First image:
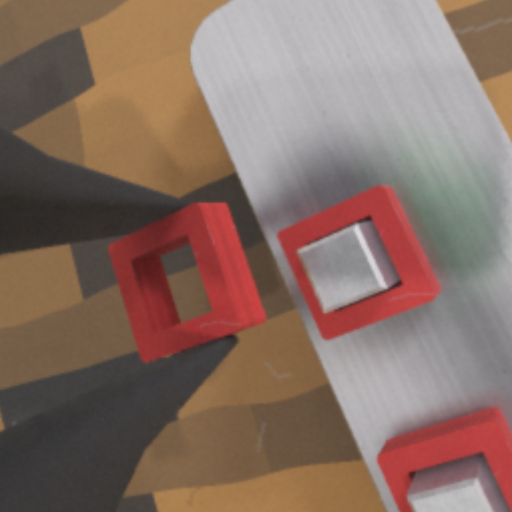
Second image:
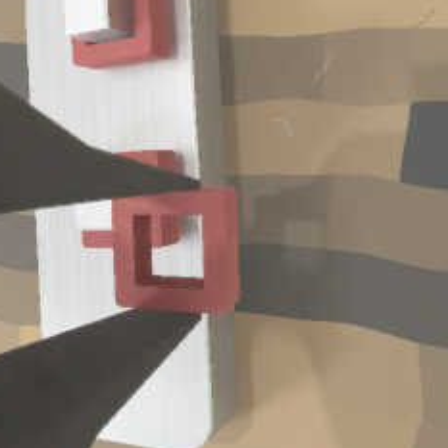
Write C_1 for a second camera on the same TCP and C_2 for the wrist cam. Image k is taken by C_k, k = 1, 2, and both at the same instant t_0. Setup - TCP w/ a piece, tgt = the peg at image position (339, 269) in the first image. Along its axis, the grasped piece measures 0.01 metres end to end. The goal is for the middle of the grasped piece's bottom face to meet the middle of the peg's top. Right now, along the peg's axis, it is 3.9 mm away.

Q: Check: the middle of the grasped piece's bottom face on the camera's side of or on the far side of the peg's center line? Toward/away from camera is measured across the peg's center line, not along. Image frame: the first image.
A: far side
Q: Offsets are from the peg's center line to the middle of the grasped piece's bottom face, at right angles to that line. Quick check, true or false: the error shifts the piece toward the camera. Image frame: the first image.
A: False
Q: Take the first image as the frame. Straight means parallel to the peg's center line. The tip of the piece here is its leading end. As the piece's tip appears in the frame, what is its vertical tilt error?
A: Tip tilted down
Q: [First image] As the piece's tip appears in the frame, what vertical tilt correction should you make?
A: Tip tilted up
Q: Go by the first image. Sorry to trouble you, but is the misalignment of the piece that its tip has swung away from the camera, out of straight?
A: No
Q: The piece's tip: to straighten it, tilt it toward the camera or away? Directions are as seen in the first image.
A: Away, by 9°.
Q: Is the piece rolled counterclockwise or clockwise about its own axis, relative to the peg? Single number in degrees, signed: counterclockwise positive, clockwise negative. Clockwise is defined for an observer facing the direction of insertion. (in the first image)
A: -3
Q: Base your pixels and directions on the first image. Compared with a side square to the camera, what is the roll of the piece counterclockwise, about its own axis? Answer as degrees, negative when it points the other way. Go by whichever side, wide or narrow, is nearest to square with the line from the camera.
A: 10
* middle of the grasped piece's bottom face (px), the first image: (198, 279)
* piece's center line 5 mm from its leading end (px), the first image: (183, 282)
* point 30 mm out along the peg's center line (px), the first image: (289, 289)
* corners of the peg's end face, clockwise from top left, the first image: (300, 253), (353, 229), (380, 286), (325, 308)
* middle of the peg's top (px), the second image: (93, 202)
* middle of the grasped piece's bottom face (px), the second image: (183, 242)
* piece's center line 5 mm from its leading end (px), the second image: (175, 246)
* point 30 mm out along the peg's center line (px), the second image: (5, 212)
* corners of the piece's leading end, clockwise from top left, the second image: (129, 186), (236, 186), (240, 301), (133, 294)
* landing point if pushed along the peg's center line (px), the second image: (191, 240)
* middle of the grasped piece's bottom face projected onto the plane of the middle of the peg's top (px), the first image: (206, 277)
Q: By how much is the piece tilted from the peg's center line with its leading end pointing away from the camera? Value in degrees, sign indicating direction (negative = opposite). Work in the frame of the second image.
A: 8
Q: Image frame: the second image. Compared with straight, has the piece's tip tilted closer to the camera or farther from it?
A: Farther from the camera.
